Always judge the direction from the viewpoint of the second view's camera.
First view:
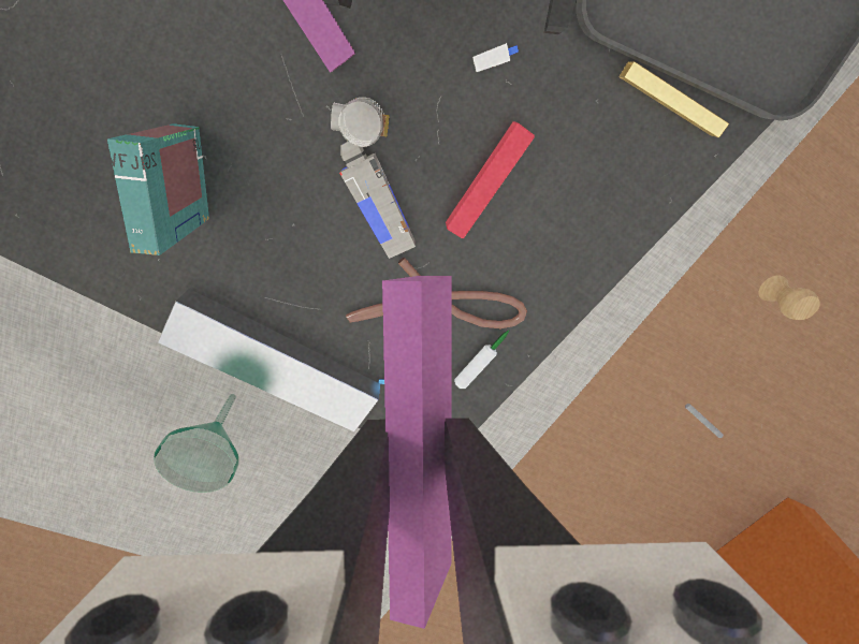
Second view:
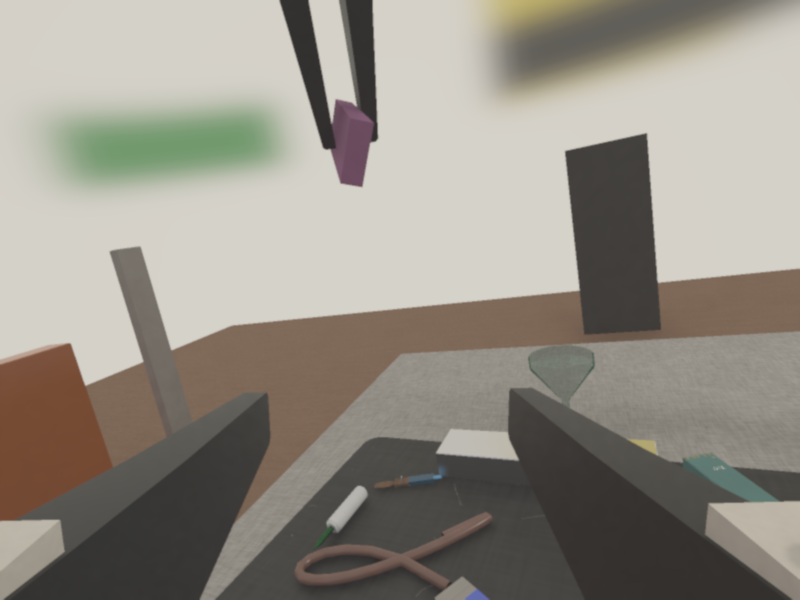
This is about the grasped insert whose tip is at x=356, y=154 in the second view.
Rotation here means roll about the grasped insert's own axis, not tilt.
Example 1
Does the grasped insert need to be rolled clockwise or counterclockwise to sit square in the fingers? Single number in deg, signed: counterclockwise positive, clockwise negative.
+20
